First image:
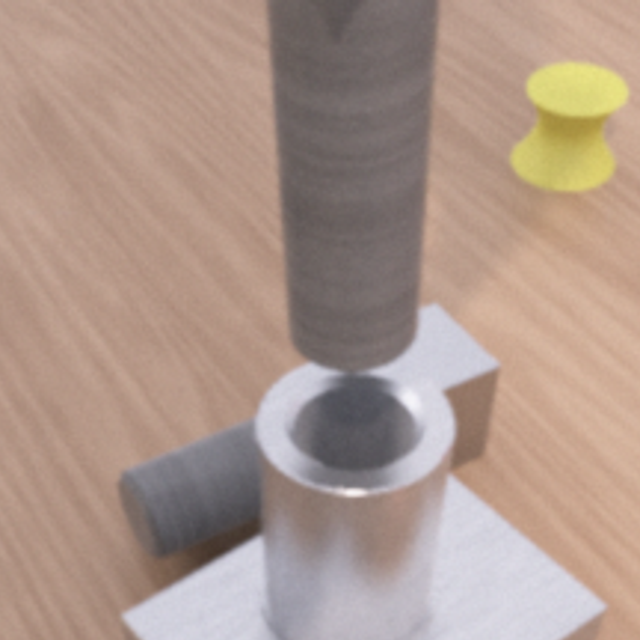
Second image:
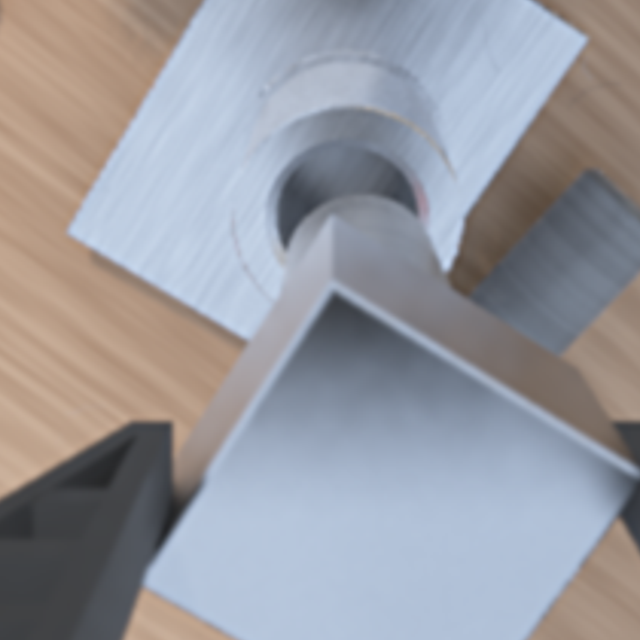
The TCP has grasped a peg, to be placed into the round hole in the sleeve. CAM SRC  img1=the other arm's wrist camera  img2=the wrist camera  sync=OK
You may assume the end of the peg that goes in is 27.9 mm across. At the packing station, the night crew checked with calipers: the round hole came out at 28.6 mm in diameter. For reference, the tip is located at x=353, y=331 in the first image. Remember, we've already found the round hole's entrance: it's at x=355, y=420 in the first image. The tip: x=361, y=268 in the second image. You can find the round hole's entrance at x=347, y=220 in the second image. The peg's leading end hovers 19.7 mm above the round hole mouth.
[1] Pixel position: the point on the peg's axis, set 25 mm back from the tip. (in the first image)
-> x=353, y=224

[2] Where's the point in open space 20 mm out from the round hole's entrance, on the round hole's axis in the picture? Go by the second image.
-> x=348, y=249

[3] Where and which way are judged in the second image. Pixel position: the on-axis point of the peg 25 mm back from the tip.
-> x=364, y=300

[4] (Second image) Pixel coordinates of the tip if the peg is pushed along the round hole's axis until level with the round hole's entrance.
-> x=359, y=238

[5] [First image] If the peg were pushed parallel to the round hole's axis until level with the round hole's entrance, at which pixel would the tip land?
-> x=350, y=407

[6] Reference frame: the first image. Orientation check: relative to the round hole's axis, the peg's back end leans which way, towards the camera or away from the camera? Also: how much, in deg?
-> 5 degrees towards

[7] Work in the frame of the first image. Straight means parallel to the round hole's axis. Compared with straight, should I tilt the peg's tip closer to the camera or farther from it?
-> Closer to the camera.

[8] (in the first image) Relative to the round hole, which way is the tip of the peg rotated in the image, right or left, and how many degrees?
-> Right, 2 degrees

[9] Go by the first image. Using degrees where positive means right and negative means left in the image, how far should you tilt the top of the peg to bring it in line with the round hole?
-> 2°

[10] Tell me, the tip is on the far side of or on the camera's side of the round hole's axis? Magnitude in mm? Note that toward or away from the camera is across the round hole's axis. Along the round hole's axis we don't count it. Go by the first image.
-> 4.2 mm to the far side
